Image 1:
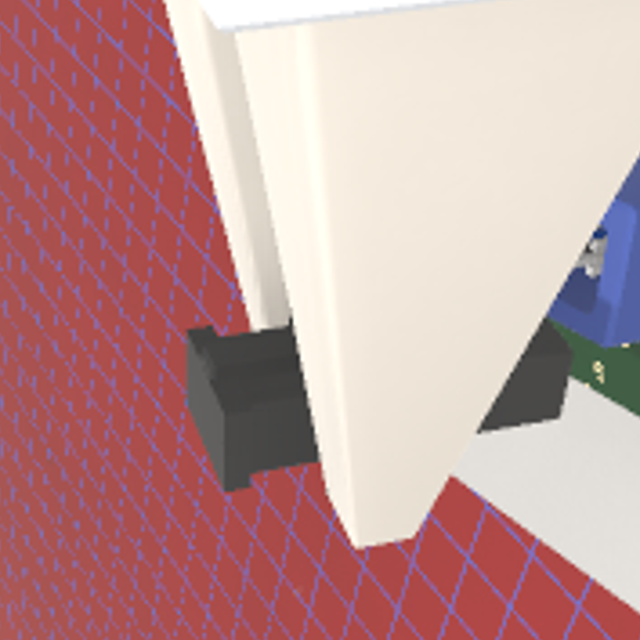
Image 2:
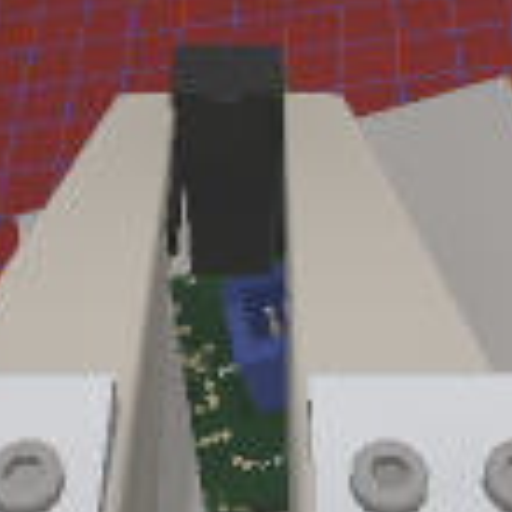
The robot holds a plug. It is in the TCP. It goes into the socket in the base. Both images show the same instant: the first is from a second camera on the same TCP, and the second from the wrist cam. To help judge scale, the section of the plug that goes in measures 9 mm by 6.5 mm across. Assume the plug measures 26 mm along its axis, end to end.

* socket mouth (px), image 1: [558, 252]
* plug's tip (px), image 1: [542, 352]
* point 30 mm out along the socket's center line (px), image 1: [214, 317]
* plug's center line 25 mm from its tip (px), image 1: [223, 406]
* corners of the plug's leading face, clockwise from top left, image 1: [524, 284], [577, 351], [561, 422], [511, 353]
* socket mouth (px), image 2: [285, 305]
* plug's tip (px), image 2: [232, 253]
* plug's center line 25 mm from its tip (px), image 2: [227, 79]
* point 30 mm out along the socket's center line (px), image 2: [220, 130]
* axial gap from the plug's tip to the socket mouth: 4 mm
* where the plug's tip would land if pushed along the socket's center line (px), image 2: [240, 272]
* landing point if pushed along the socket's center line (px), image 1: [582, 343]
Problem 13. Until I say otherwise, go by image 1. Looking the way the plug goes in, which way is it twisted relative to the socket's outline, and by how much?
Clockwise, 10°
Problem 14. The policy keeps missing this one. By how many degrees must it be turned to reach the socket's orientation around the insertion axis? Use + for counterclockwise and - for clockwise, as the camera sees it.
10°
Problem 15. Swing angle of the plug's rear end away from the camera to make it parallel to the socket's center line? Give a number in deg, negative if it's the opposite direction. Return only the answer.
-14
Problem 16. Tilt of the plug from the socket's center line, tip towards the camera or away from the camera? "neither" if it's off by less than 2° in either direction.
towards
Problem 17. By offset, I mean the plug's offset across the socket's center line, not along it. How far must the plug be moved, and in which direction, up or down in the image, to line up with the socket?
7 mm up
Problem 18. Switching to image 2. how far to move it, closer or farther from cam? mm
closer, 6 mm
